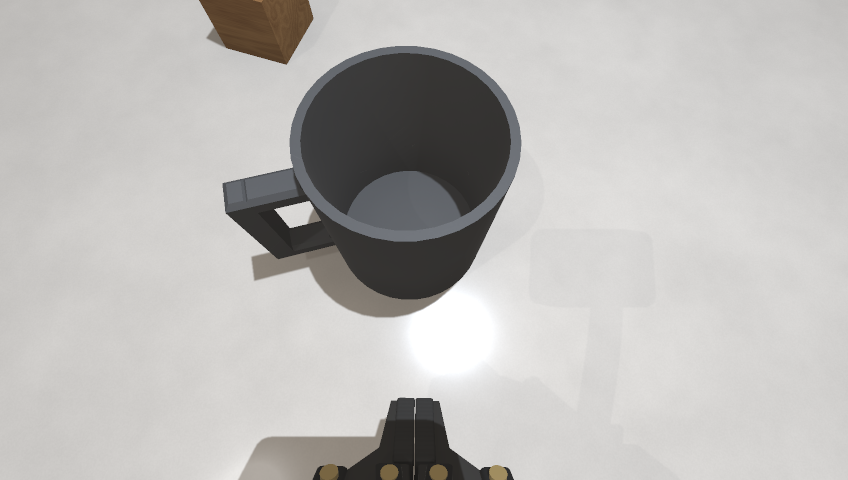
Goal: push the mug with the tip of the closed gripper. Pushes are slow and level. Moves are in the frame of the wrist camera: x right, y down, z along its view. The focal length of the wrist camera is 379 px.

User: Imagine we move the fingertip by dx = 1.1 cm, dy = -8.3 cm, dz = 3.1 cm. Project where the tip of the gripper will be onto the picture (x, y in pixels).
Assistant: (443, 183)

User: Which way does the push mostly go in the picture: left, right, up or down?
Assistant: up

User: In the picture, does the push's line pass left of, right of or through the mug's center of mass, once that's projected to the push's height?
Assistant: Right of it

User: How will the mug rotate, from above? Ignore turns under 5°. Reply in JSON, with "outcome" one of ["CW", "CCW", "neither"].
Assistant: {"outcome": "CCW"}

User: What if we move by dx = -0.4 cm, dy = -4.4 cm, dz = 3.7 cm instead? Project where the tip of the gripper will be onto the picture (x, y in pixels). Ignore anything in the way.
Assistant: (406, 275)
